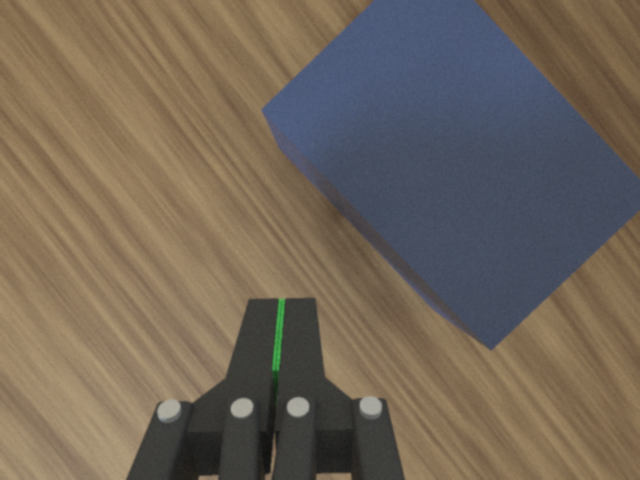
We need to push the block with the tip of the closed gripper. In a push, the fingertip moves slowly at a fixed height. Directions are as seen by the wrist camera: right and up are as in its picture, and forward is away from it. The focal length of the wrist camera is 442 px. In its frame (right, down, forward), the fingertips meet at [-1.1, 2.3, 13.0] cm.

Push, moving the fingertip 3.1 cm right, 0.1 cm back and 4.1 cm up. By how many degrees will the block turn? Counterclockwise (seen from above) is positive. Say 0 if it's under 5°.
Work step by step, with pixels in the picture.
The push goes from [283, 319] to [389, 178].
In the picture, it goes mostly up.
The center of mass is at [431, 167]. Projected to the push's height, it's at [452, 156].
The push's line passes left of the center of mass.
Pushing up, left of the center of mass, turns it clockwise.
Answer: -11
